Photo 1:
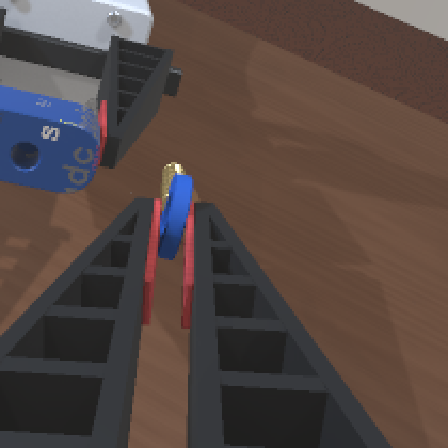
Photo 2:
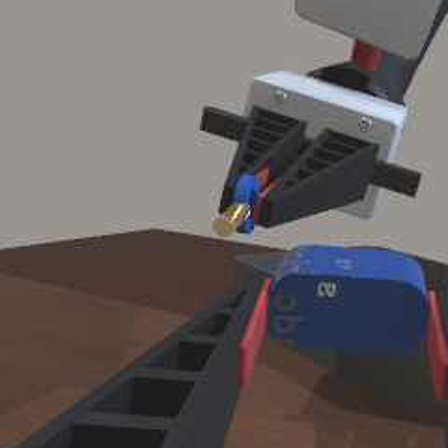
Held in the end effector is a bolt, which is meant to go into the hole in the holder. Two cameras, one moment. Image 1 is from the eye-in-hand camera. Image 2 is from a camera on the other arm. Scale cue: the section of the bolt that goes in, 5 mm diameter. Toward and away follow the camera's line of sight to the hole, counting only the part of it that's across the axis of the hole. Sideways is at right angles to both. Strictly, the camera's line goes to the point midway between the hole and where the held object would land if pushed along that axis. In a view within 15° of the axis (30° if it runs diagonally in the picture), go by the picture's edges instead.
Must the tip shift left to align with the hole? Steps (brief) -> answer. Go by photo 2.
Tip at (222, 227), hole at (348, 287)
Gap along the axis ≈ 11.3 mm
Pushed straight in, it lands at (211, 244)
Its miss has a component of 143.6 px left
Scale that way ≈ 4.63 px/mm
Offset = 143.6 / 4.63 = 31.0 mm
Final answer: No
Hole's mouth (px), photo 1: (25, 156)
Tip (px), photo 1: (174, 173)
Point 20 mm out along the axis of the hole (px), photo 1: (14, 194)
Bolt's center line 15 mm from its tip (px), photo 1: (174, 204)
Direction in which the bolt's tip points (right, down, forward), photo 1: [-0.02, -0.34, 0.94]
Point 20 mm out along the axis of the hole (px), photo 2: (351, 254)
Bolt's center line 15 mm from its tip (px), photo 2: (240, 209)
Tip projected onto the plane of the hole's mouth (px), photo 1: (169, 154)
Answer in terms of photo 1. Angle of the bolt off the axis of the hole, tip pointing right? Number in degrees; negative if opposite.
5
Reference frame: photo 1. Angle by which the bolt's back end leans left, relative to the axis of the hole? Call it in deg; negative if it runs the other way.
5
